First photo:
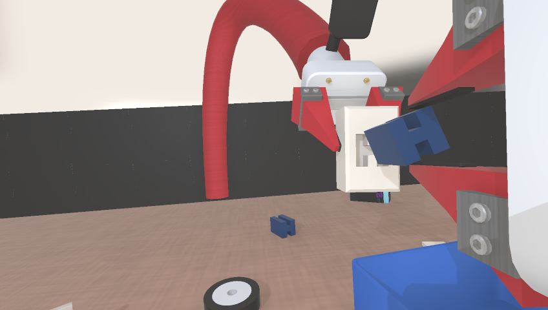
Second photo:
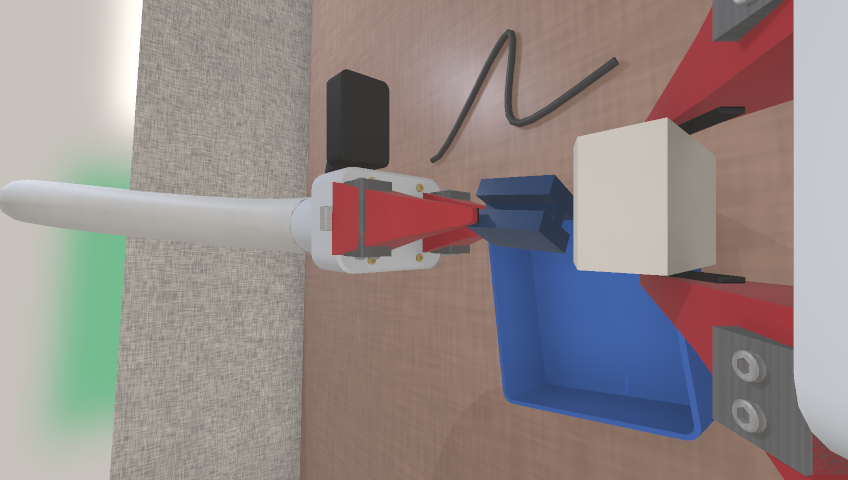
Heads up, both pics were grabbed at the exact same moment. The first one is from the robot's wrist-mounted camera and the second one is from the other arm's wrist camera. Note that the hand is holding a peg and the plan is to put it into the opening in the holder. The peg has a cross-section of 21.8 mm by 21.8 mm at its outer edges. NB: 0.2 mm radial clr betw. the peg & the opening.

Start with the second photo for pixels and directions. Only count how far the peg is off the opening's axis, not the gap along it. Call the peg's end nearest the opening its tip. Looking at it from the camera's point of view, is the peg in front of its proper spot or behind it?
front
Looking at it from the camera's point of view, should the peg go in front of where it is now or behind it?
behind
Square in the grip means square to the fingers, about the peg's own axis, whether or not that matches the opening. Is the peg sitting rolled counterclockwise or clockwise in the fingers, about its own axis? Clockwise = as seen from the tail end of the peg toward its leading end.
Counterclockwise
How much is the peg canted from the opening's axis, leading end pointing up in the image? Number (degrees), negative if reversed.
-4.5
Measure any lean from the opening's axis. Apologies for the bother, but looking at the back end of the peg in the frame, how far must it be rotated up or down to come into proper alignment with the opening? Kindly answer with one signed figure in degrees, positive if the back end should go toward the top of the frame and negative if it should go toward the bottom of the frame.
-4.5°
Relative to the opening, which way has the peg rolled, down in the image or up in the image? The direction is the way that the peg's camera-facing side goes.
Up
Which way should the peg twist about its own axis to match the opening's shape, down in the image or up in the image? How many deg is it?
Down, 22.2 degrees
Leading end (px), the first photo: (387,140)
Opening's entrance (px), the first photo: (372,150)
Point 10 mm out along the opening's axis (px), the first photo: (379,149)
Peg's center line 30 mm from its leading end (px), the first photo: (414,136)
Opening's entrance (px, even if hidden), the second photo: (611,206)
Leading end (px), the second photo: (560,215)
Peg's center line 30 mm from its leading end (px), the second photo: (493,213)
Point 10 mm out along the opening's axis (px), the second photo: (582,208)
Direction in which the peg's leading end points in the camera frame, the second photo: [0.67, 0.08, -0.74]
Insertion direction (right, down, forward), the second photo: [0.67, 0.00, -0.74]
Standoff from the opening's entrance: 16 mm
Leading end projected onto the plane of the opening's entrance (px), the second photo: (605,213)
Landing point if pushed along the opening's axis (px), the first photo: (375,142)
